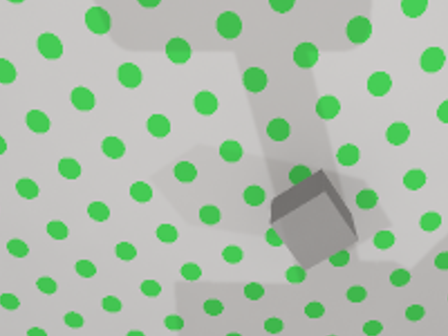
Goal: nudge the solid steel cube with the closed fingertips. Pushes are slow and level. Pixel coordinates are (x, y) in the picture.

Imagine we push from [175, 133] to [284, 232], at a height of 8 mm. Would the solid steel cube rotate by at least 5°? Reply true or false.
true
